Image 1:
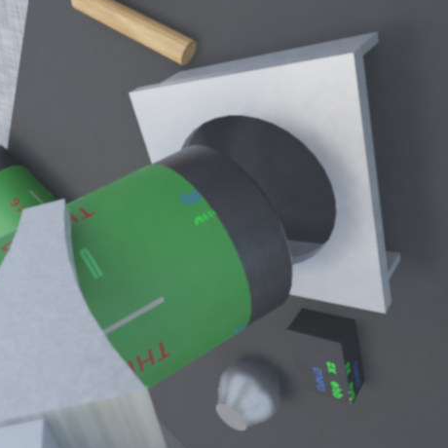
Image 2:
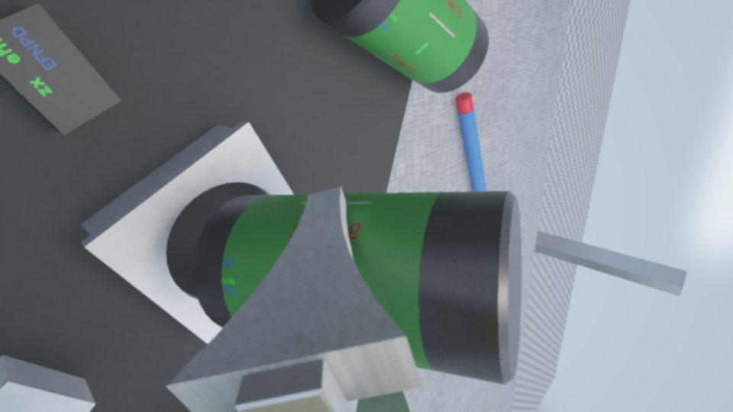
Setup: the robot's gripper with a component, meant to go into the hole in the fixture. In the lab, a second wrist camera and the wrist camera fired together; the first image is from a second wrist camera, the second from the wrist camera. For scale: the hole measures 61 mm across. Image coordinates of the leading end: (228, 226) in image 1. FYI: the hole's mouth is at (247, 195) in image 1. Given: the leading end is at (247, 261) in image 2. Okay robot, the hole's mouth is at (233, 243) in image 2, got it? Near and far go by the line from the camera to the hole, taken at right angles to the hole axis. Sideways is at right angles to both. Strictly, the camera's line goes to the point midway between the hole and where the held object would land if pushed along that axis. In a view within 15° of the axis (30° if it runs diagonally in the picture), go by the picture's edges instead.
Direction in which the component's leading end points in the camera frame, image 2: [-0.90, 0.00, 0.44]
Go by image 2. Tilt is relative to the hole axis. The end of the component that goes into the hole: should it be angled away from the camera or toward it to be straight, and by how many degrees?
Away from the camera, 6°
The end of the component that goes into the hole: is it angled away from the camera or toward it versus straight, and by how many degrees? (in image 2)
Toward the camera, 6°
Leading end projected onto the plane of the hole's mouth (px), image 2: (226, 247)
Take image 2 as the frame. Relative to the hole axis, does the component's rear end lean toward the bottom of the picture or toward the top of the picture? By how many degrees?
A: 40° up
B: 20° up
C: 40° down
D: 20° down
B
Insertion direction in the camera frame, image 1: [0.67, -0.52, 0.54]
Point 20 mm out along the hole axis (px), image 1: (217, 224)
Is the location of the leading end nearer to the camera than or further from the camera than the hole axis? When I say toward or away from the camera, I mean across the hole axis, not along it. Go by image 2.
Nearer
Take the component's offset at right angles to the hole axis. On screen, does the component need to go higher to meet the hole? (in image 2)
Yes
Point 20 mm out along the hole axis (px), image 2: (254, 256)
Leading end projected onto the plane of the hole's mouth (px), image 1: (257, 197)
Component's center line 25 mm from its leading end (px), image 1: (165, 261)
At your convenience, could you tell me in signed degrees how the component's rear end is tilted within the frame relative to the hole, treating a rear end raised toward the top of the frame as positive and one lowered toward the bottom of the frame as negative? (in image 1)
+14°
